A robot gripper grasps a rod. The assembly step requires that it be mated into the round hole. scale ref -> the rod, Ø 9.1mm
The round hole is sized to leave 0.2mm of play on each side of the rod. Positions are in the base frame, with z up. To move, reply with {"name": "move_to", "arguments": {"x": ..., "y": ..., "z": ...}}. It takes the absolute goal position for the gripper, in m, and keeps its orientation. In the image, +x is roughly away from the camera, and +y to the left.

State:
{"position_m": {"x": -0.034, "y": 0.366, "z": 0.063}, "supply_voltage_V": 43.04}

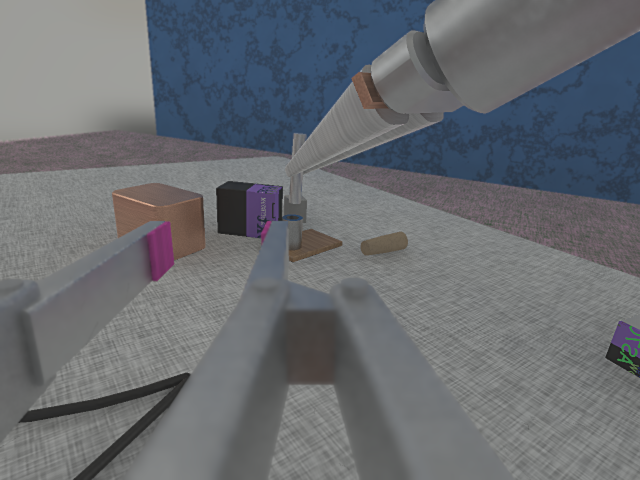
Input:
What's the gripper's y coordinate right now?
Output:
0.366 m

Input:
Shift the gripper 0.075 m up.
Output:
{"name": "move_to", "arguments": {"x": -0.034, "y": 0.366, "z": 0.138}}
